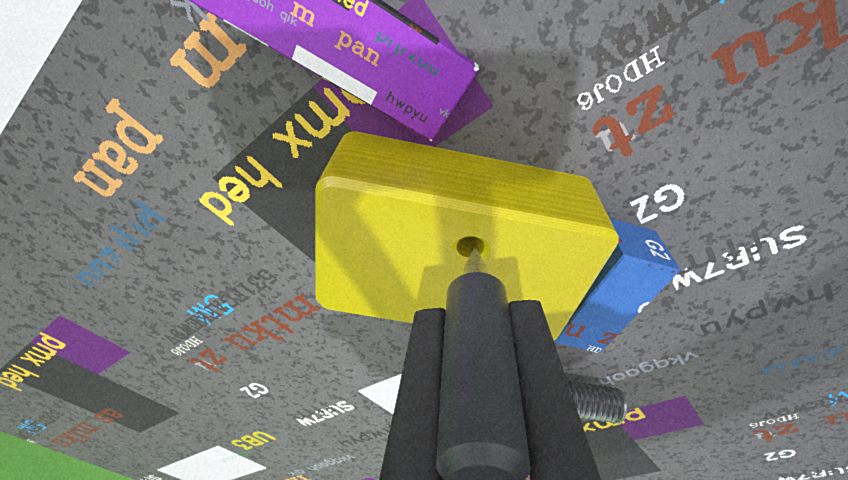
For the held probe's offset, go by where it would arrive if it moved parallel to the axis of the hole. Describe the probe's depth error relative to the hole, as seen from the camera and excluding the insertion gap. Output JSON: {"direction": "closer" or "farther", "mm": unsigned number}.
{"direction": "closer", "mm": 3.1}
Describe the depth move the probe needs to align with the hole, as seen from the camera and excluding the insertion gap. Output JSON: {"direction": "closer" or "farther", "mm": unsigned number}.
{"direction": "farther", "mm": 3.1}
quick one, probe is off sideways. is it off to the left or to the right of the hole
to the right
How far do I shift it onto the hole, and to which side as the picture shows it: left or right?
1.2 mm to the left
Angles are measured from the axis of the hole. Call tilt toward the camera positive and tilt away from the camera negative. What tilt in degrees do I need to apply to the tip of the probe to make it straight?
+6°
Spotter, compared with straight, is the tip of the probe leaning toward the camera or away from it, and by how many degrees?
Away from the camera, 6°
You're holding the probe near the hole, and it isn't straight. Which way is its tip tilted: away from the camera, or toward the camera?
away
